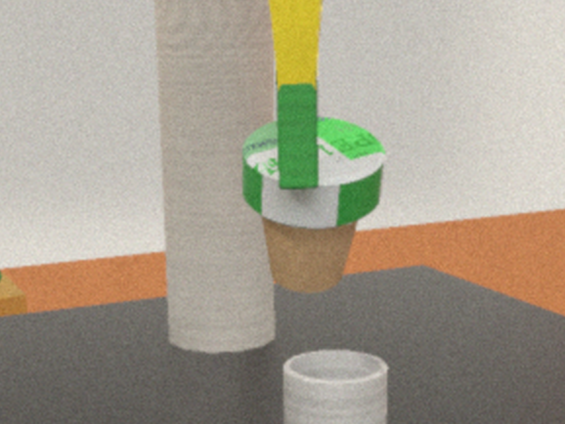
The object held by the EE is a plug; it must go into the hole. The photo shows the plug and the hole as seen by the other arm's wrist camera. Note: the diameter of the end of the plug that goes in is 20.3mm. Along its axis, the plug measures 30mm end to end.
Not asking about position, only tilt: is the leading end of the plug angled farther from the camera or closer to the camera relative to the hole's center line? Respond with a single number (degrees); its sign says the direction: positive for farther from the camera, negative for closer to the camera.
21

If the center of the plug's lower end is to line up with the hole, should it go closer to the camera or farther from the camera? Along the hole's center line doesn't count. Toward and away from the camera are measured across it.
Farther

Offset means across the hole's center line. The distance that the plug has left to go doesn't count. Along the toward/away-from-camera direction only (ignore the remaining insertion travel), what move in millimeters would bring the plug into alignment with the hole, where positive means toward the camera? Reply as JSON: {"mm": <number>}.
{"mm": -5.1}

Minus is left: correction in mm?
6.4 mm

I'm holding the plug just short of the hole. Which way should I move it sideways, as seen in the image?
Right.

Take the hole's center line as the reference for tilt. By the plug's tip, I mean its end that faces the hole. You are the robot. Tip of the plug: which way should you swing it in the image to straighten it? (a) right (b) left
a

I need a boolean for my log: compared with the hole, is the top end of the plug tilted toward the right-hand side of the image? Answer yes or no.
yes
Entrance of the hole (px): [335, 365]
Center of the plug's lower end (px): [306, 272]
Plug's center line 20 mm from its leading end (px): [311, 190]
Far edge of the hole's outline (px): [334, 351]
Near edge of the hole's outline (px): [335, 379]
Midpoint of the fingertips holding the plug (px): [300, 184]
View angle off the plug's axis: 56°
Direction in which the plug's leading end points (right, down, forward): [-0.01, 0.78, 0.63]
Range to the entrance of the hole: 24.7 cm
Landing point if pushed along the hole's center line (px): [306, 372]
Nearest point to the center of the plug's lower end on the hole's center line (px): [335, 266]
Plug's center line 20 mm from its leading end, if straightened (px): [306, 179]
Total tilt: 21°
